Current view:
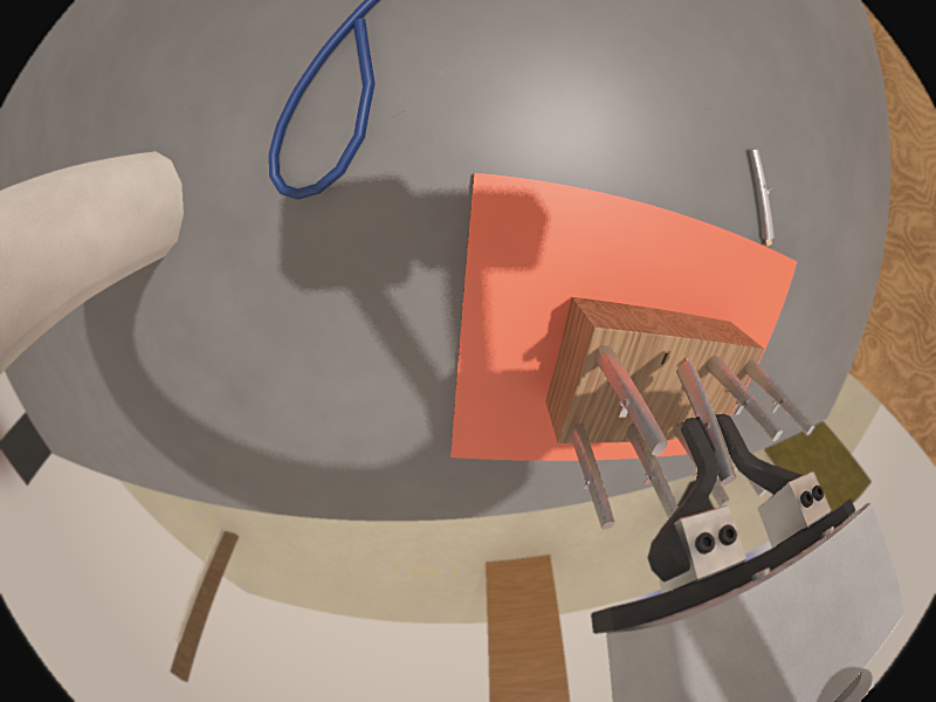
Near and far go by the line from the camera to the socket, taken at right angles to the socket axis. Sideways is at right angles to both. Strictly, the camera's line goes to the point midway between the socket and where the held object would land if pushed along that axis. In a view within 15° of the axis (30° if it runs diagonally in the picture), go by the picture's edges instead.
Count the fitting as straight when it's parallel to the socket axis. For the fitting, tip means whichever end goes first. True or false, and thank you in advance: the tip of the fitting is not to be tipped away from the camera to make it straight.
True

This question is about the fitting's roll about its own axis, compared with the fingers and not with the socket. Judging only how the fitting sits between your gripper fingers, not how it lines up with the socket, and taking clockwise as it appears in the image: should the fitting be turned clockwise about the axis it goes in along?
No

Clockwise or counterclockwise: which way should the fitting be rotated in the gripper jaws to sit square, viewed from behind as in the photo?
Counterclockwise

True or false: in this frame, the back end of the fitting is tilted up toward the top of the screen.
False

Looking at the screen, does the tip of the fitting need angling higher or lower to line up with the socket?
Lower

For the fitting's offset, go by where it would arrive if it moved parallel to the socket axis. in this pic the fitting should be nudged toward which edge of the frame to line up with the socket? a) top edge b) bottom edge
b

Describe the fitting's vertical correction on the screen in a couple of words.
Move it down

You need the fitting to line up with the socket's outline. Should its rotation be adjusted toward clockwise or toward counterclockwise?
It should be adjusted toward counterclockwise.

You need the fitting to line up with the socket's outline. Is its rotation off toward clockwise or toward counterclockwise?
It's off toward clockwise.
